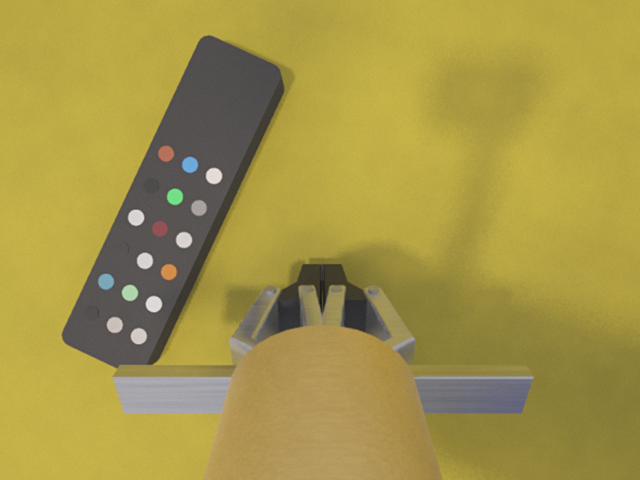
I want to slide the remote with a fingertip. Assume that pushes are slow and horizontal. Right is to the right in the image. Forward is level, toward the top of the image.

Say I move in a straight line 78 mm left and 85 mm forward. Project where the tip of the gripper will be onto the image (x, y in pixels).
(161, 104)

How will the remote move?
It slides, and turns counterclockwise by about 35° (seen from above).
